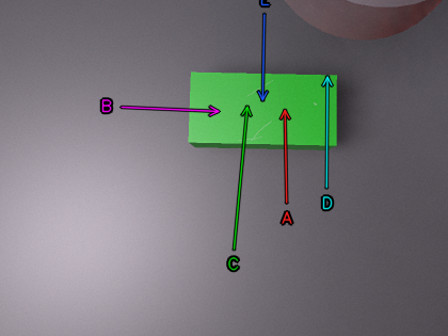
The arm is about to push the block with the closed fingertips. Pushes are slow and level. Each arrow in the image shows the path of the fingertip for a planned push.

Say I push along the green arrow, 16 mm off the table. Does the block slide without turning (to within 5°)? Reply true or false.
false
